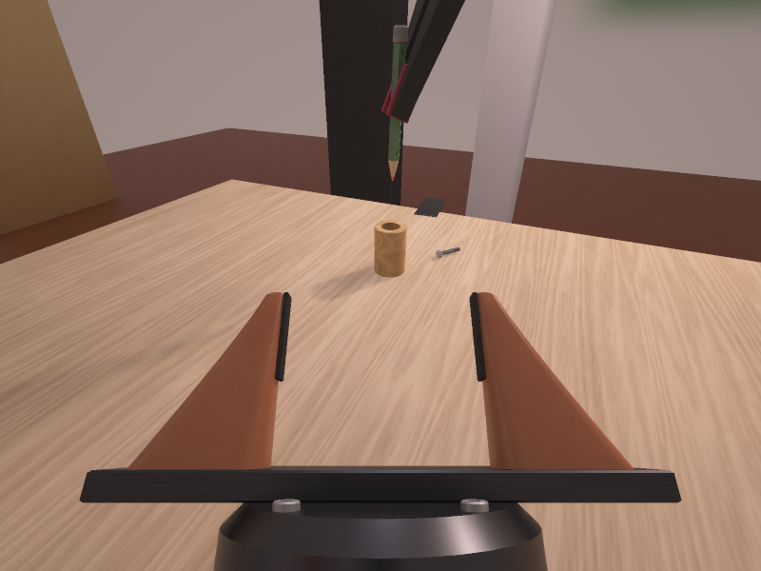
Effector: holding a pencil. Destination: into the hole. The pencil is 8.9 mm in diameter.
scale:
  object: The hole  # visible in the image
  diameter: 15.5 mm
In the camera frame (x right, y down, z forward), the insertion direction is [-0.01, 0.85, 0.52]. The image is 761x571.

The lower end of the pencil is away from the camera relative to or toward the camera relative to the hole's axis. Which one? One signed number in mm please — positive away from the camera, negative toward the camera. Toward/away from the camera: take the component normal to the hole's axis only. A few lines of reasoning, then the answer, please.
Lower end at [392, 180], hole at [390, 226]
Gap along the axis ≈ 38.2 mm
Pushed straight in, it lands at [391, 229]
Its miss has a component of 2.7 px toward the camera
Scale that way ≈ 0.5 px/mm
Offset = 2.7 / 0.5 = 5.4 mm
=> -5.4
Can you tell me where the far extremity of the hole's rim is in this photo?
[390, 222]
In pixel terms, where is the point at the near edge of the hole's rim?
[390, 230]
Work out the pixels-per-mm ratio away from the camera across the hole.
0.5
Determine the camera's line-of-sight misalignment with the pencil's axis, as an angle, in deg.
74°
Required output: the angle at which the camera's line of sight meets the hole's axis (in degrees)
67°
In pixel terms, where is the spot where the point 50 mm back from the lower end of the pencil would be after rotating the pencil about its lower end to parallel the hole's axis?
[394, 105]
